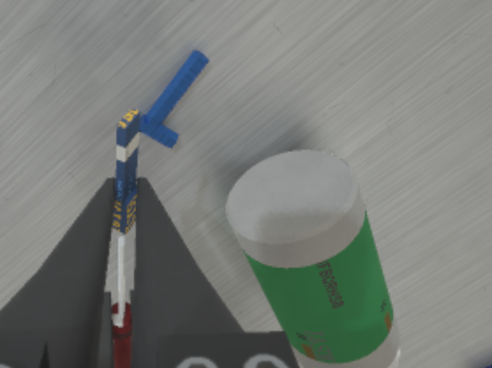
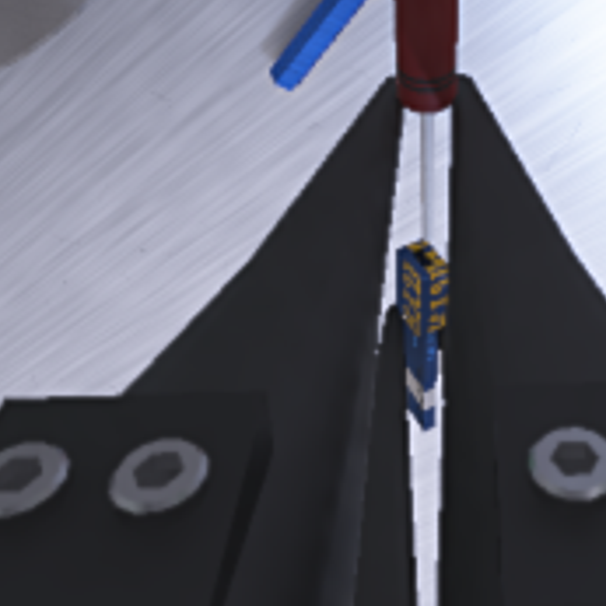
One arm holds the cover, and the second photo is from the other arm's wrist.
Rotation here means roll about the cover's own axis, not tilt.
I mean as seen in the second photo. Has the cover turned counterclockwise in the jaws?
yes

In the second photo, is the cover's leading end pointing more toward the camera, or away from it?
toward
